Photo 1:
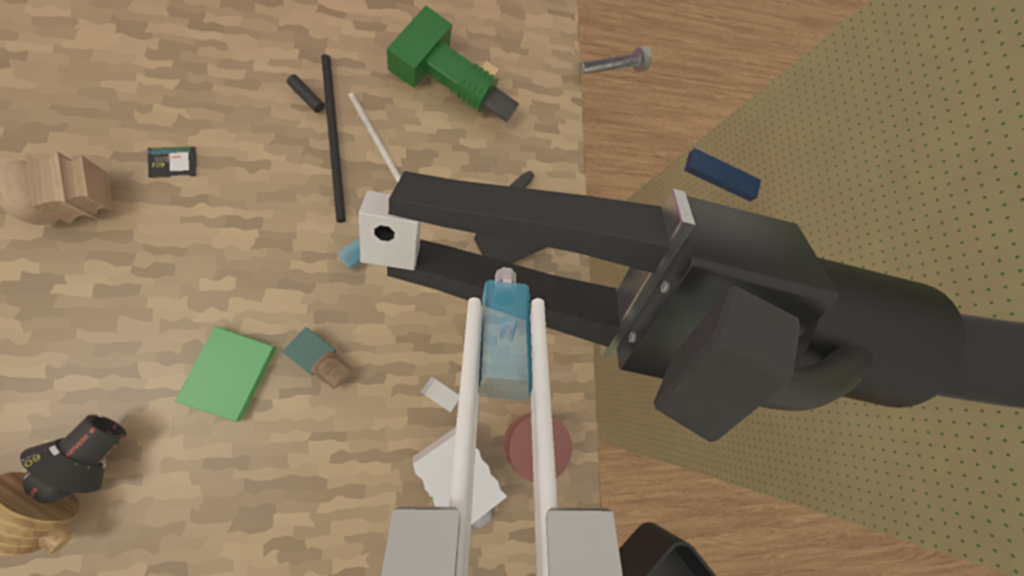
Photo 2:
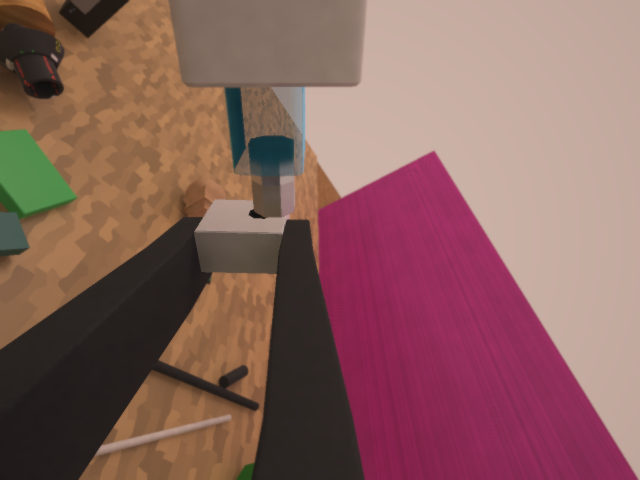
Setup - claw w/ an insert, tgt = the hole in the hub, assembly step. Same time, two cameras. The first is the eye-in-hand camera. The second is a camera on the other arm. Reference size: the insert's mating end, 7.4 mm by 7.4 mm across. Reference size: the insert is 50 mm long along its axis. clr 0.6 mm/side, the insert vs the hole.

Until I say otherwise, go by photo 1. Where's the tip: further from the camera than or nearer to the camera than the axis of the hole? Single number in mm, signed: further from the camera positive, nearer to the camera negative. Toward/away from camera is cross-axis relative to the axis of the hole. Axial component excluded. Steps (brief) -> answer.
Photo 1: tip at (505, 274), hole at (384, 233)
Photo 2: tip at (274, 208), hole at (261, 212)
Let g be the gap along the axis, d the offset away from photo 1's camera, and s the offset to the right in photo 1
s ≈ 49.7 mm
In photo 1 it looks 0.7 mm out along the axis: 0.66 g + 0.74 d - 0.15 s = 0.7
In photo 2 it looks 2.5 mm across the axis (right is positive): -0.98 d - 0.2 s = 2.5
Solving: g = 26.6 mm, d = -12.7 mm
Answer: -12.7
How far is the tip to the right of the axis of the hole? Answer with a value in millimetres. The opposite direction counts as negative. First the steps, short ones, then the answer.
Tip at (505, 274), hole at (384, 233)
Gap along the axis ≈ 26.7 mm
Pushed straight in, it lands at (505, 230)
Its miss has a component of 119.5 px to the right
Scale that way ≈ 2.4 px/mm
Offset = 119.5 / 2.4 = 49.8 mm
Answer: 49.8
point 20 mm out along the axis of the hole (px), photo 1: (374, 265)
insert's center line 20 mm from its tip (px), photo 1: (505, 314)
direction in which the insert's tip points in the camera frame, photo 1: [-0.01, -0.71, 0.70]
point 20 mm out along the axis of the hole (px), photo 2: (257, 156)
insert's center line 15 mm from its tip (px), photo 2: (270, 126)
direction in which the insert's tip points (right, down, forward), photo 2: [-0.02, 0.85, 0.53]
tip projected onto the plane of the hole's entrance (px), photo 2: (280, 314)
